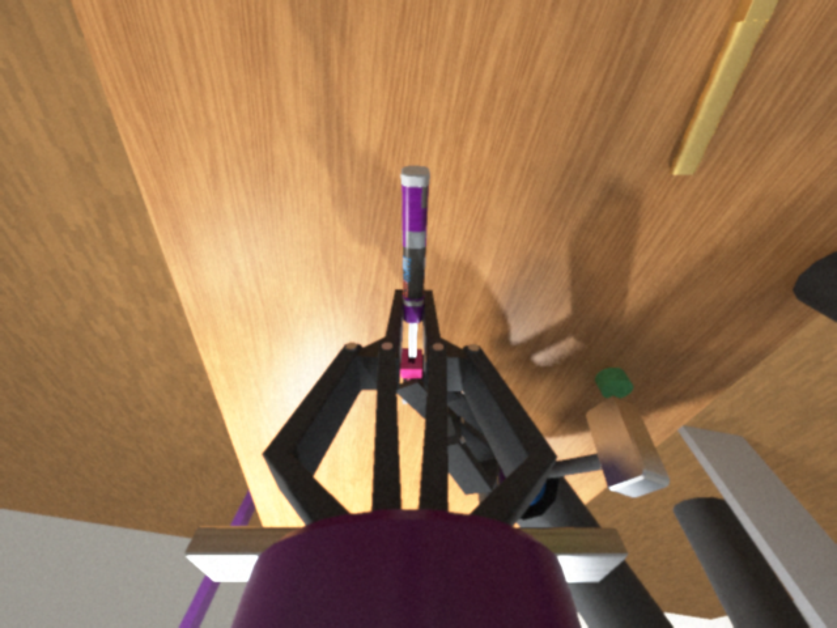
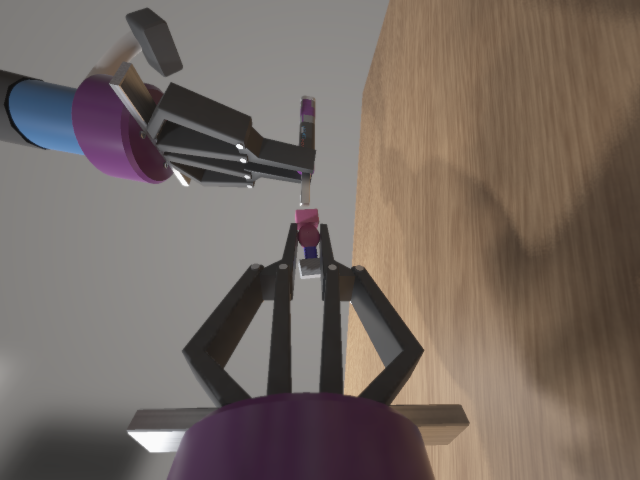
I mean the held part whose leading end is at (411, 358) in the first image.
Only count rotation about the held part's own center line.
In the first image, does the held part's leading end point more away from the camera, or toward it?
Toward
